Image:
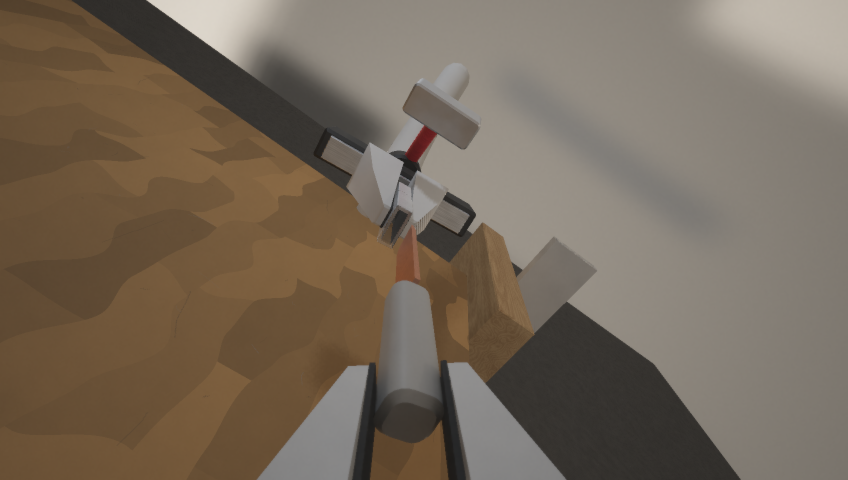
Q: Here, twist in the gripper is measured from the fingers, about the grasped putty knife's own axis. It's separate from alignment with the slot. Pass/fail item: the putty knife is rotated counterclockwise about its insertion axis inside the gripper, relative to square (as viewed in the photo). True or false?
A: False
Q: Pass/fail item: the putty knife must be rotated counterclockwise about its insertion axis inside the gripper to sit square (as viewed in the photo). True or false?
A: True
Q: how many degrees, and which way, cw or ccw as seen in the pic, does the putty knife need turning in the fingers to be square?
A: 27.3° ccw
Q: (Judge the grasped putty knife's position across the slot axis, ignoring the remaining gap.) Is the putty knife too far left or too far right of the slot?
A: right
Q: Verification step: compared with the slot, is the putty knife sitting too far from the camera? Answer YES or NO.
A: YES
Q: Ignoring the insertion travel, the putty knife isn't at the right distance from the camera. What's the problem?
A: It's too far from the camera.
